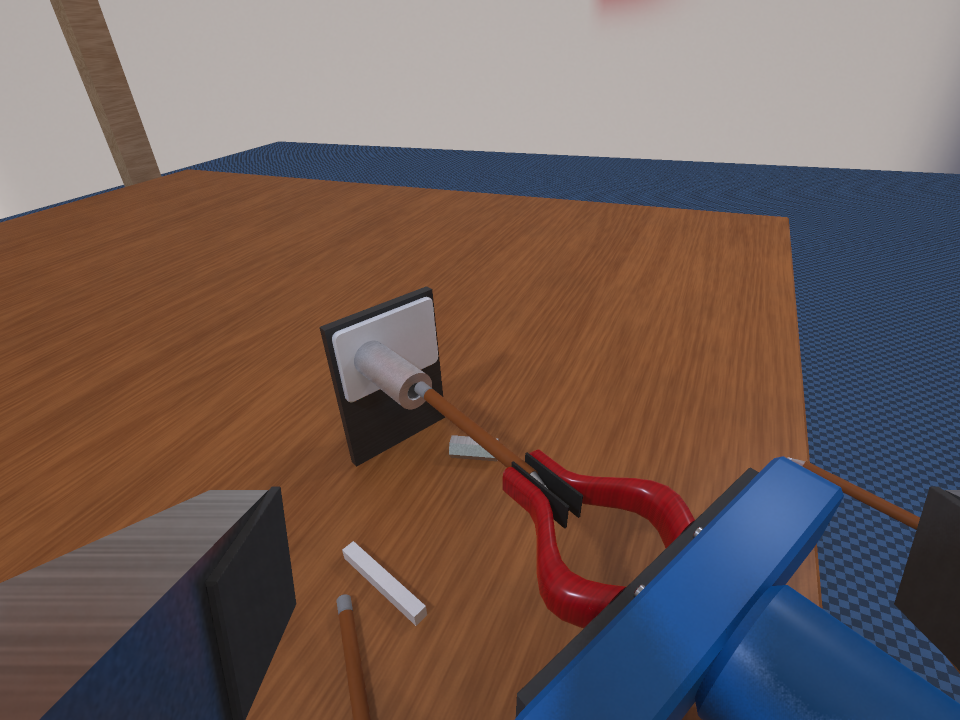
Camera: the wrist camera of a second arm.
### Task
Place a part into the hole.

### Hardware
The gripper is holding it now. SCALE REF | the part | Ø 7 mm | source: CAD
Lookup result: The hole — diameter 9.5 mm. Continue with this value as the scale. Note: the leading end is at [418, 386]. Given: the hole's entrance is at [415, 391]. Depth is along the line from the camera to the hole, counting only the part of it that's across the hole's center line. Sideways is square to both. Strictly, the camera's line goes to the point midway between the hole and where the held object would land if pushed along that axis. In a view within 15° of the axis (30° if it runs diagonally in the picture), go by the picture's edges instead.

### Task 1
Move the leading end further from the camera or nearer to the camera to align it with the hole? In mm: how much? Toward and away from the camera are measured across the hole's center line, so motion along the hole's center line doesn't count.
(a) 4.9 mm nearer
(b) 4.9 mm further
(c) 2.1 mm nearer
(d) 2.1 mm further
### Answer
b

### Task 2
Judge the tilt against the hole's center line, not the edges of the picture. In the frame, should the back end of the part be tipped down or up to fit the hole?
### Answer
up

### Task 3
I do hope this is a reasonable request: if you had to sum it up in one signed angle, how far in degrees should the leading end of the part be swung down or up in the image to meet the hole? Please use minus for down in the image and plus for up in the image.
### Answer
-2°

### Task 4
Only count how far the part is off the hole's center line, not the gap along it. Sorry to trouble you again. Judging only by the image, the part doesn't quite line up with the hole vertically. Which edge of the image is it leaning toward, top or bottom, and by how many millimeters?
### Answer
Top, 3.1 mm

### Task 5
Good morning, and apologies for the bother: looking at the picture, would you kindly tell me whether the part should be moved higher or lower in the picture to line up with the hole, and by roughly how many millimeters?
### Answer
Lower, by 3.1 mm

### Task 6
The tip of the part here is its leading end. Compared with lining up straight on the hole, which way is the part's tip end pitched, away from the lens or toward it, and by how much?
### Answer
Toward the lens, 2°

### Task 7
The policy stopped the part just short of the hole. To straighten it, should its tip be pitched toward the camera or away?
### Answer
Its tip should be pitched away from the camera.
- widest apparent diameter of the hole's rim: 18 px
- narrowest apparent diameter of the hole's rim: 12 px
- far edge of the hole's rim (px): [420, 394]
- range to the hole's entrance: 28.8 cm
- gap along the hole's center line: 4.4 mm
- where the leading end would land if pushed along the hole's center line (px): [414, 382]
